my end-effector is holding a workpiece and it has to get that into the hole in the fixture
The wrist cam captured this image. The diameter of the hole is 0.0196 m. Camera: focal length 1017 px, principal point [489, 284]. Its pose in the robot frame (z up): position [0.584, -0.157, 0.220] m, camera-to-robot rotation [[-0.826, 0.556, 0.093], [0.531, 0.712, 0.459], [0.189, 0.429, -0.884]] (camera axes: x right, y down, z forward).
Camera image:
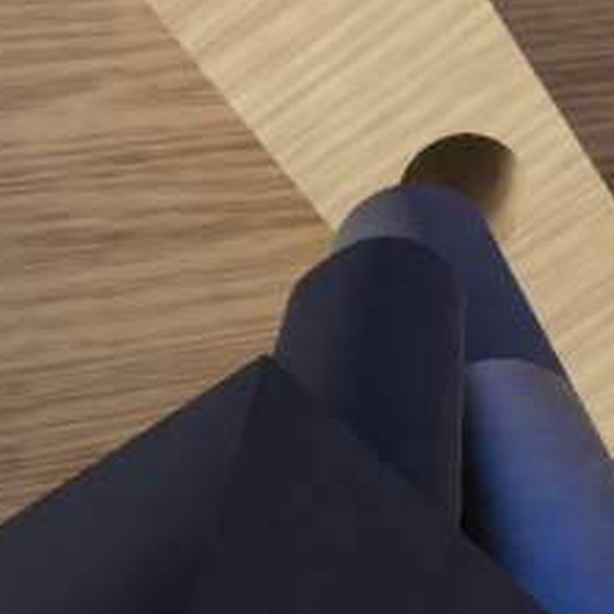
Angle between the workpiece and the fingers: 14°

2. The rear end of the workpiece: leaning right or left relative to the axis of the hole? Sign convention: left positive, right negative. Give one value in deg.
-1

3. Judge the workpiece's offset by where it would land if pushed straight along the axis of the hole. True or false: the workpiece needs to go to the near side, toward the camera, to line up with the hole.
False
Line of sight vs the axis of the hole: 23°
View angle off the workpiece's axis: 30°
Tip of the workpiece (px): [411, 255]

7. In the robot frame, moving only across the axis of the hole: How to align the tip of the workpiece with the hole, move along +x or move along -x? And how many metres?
-x, 0.006 m

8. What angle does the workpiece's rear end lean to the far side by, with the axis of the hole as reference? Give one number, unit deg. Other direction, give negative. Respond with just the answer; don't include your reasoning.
5

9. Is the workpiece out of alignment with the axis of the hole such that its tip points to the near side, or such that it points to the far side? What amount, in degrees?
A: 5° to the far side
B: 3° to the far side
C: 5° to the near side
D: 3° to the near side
C
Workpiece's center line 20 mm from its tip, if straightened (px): [436, 339]
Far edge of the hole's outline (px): [485, 254]

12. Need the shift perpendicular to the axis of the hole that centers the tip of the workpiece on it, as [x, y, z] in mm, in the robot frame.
[-6.3, 11.5, 0.0]
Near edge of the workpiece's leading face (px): [383, 187]
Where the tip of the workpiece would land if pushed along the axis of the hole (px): [383, 161]
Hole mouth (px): [464, 197]

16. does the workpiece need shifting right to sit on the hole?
yes

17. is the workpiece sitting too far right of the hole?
no

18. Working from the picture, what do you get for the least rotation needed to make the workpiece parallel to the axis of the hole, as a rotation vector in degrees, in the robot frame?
[6, 0, 0]
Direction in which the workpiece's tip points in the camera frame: [-0.24, -0.49, 0.84]

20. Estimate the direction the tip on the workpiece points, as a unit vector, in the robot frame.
[0.00, -0.10, -1.00]
